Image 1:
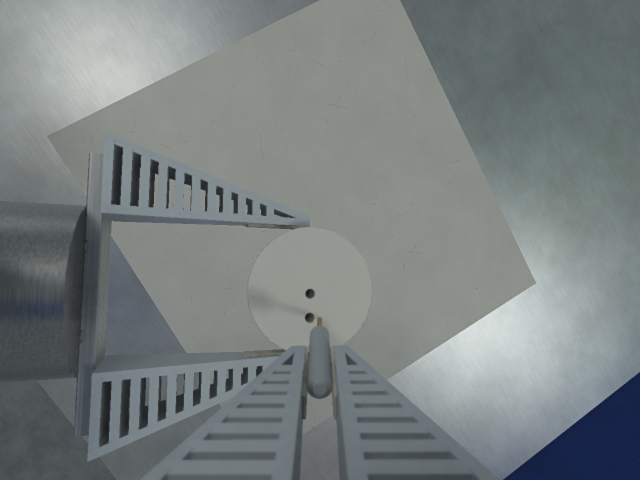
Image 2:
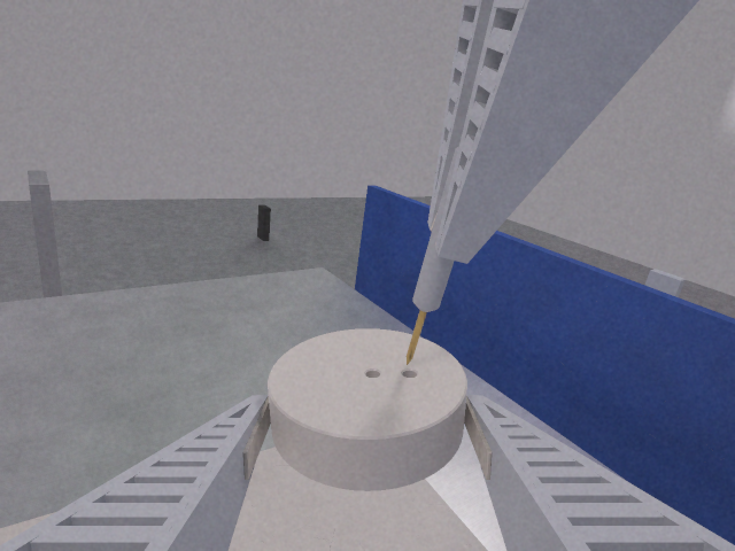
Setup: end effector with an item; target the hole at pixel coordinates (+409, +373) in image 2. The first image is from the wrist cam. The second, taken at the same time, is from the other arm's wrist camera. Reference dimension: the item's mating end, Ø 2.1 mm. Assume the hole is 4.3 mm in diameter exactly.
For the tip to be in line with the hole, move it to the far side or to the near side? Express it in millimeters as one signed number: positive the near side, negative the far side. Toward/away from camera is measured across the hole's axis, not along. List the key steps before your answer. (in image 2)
Image 2: tip at (407, 364), hole at (409, 373)
Image 1: tip at (319, 317), hole at (309, 318)
Let g be the gap along the axis, d the offset away from image 2's camera, and s the offset to the right in image 2
s ≈ -0.8 mm
In image 2 it looks 2.5 mm out along the axis: 0.85 g + 0.53 d = 2.5
In image 1 it looks 3.3 mm out along the axis: 0.21 g + 0.84 d + 0.5 s = 3.3
Solving: g = 0.2 mm, d = 4.3 mm
Final answer: 4.3

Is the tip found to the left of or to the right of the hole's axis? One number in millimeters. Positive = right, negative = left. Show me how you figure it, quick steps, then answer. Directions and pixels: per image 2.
Tip at (407, 364), hole at (409, 373)
Gap along the axis ≈ 0.2 mm
Pushed straight in, it lands at (407, 365)
Its miss has a component of 2.8 px left
Scale that way ≈ 3.39 px/mm
Offset = 2.8 / 3.39 = 0.8 mm
Final answer: -0.8

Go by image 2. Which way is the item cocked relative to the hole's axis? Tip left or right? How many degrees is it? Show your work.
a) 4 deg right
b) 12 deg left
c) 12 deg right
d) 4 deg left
Tip at (407, 364)
30 mm back along its center line: (432, 281)
If it were straight, that would be at (410, 270)
The difference has a component of 22.2 px right
At about 3.68 px/mm, that's 22.2 / 3.68 = 6.0 mm
Its back end leans asin(6.0 / 30) = 12° that way, so its tip points left
Final answer: b

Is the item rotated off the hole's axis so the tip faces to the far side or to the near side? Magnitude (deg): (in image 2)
10 deg to the far side

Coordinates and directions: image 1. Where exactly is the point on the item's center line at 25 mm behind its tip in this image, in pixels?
(319, 336)

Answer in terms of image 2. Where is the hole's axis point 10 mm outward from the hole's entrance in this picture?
(410, 342)

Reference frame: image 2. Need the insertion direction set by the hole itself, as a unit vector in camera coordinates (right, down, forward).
[0.00, 0.94, 0.34]

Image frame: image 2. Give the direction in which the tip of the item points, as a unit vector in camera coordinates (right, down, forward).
[-0.18, 0.84, 0.50]

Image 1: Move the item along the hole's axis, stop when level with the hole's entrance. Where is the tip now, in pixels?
(319, 317)

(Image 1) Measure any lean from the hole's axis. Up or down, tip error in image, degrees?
Up 10°

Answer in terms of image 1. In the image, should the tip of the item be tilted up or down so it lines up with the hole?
down
